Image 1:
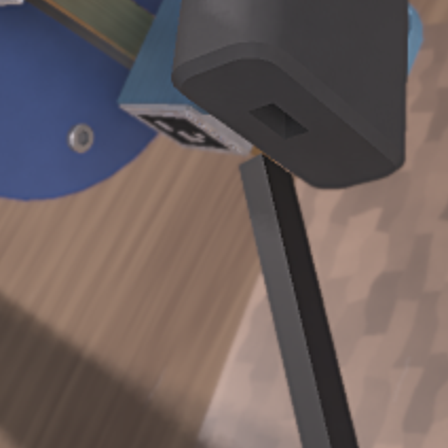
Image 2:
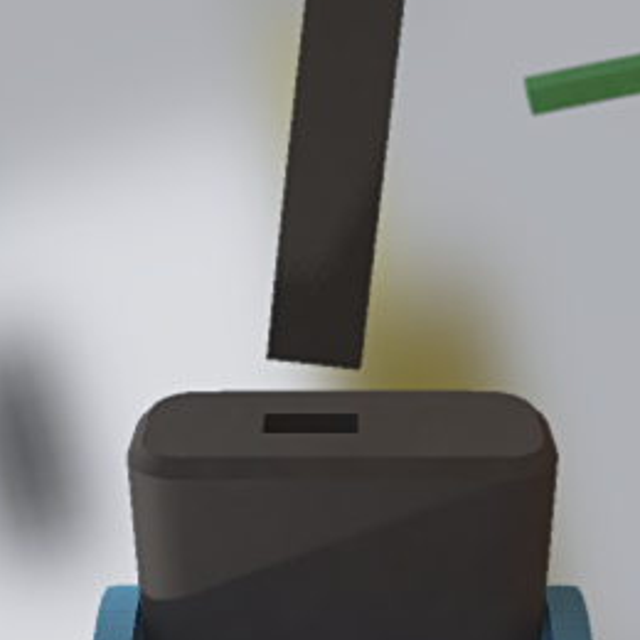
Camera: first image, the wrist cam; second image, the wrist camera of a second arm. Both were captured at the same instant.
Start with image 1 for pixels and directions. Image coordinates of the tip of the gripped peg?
[265, 169]

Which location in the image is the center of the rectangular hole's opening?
[278, 121]

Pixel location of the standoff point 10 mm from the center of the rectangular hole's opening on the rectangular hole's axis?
[273, 194]

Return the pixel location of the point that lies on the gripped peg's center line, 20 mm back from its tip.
[300, 319]

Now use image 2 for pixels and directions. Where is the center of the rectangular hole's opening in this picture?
[310, 423]

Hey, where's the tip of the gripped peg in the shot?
[314, 362]

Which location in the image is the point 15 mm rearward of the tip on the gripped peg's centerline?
[335, 168]

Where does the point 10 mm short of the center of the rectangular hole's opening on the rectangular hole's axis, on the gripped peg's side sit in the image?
[308, 305]

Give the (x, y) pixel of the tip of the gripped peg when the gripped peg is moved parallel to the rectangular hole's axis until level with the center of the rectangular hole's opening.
[315, 432]

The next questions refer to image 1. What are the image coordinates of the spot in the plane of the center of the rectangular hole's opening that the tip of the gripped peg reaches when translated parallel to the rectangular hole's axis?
[269, 127]

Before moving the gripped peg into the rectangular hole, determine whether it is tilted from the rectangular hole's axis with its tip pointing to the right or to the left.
left

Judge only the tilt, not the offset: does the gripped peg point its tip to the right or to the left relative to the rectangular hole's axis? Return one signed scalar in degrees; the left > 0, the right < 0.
15

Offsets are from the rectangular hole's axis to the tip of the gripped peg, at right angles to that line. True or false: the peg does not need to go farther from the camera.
True

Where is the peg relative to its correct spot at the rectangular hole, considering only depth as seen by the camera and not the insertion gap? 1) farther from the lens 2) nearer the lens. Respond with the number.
1

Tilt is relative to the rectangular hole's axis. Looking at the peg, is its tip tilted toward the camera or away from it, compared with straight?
away

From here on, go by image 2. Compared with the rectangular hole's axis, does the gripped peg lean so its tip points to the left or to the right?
left

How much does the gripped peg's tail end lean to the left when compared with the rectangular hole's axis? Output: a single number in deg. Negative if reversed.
-7

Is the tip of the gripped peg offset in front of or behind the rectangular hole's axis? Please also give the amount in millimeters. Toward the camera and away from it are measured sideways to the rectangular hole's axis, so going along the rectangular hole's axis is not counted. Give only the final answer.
in front, 1.8 mm

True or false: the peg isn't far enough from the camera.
True
